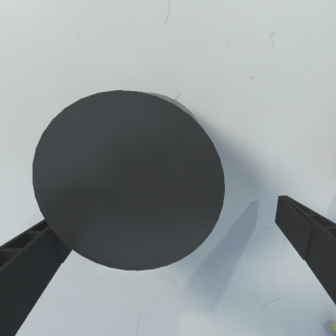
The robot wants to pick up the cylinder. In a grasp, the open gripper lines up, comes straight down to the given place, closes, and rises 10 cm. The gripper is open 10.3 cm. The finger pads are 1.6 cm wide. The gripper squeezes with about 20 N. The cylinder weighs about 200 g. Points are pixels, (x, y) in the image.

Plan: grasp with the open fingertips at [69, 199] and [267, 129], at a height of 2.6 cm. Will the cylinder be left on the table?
No
